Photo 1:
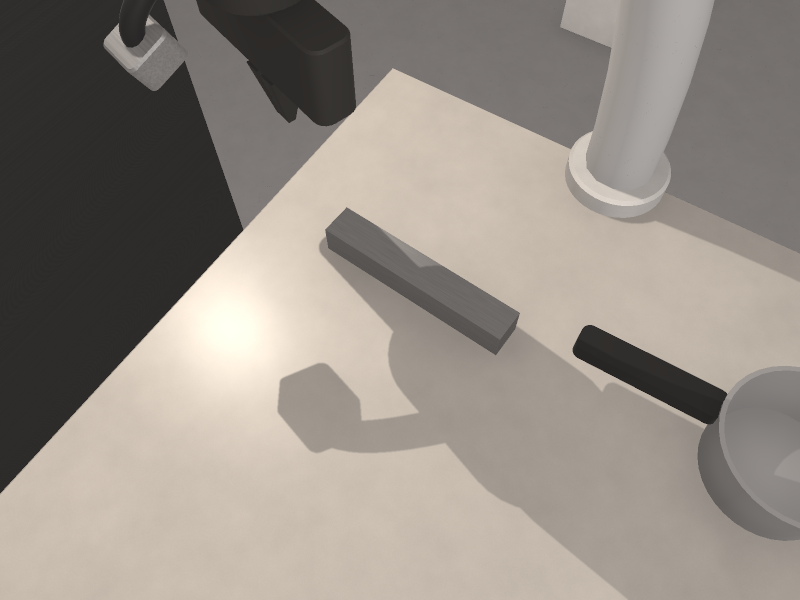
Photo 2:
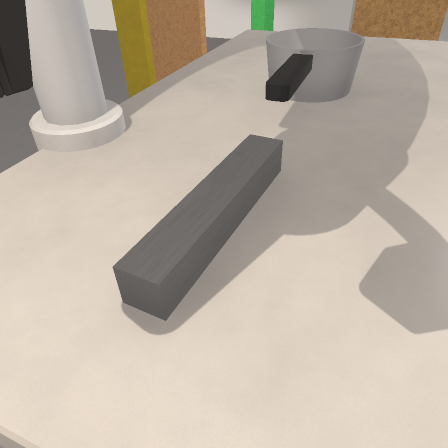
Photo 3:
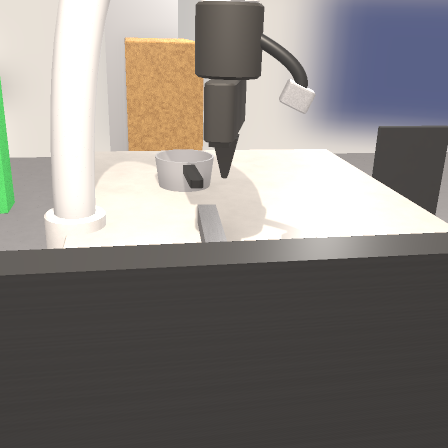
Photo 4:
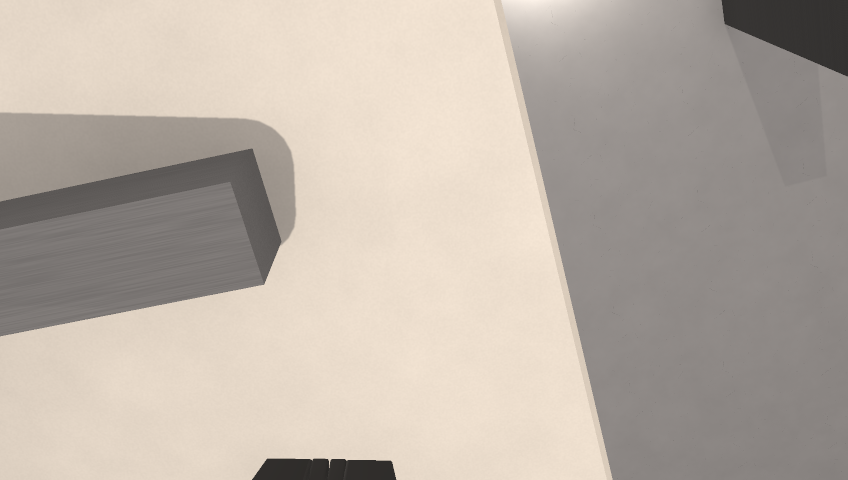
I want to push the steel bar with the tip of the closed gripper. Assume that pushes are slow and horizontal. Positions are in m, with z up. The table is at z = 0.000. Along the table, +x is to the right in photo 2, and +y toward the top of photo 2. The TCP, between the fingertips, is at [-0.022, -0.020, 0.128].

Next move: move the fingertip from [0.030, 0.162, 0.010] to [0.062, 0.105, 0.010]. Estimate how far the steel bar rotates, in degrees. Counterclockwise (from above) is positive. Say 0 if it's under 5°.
-27
